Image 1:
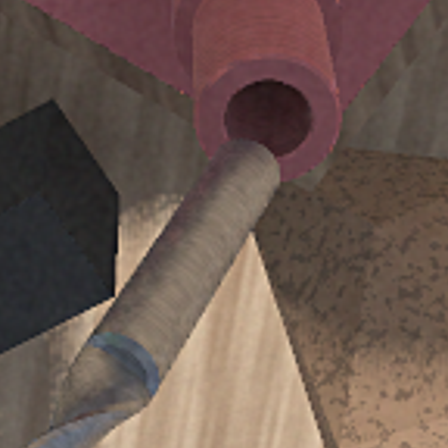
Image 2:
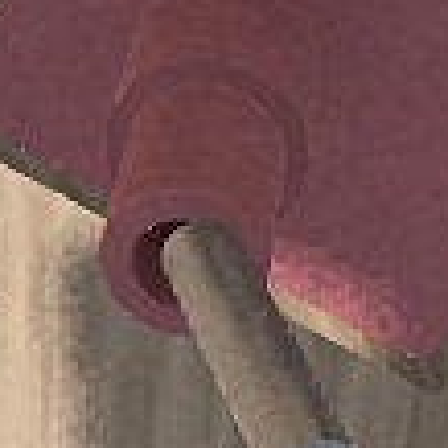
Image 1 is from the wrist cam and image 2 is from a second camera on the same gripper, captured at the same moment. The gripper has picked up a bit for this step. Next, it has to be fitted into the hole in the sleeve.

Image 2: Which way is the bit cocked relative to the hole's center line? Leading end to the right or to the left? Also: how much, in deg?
Left, 19°

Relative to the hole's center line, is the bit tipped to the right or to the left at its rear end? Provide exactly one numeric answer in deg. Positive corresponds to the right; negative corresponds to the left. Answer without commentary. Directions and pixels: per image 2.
19

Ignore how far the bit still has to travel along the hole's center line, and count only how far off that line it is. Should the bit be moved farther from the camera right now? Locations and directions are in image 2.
Yes
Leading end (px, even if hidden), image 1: (248, 167)
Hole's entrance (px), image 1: (268, 121)
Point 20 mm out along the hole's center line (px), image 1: (280, 232)
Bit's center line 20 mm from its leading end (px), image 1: (177, 277)
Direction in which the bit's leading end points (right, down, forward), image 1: [0.34, -0.37, 0.86]
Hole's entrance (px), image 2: (183, 266)
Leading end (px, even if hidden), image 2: (200, 252)
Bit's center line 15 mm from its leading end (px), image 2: (248, 345)
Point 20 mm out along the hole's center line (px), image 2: (155, 400)
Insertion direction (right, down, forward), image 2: [-0.01, -0.62, 0.78]
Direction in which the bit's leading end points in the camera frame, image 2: [-0.35, -0.58, 0.73]
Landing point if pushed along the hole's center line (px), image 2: (204, 232)
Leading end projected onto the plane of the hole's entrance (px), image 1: (246, 150)

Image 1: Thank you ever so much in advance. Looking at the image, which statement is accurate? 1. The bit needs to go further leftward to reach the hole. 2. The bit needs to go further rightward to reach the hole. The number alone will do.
2

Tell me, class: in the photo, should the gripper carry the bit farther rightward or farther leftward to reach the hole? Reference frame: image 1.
It should carry it farther rightward.

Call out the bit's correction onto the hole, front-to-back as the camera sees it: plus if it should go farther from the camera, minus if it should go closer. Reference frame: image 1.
-3 mm

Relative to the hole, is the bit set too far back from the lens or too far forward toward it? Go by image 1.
Too far back from the lens, 3 mm.
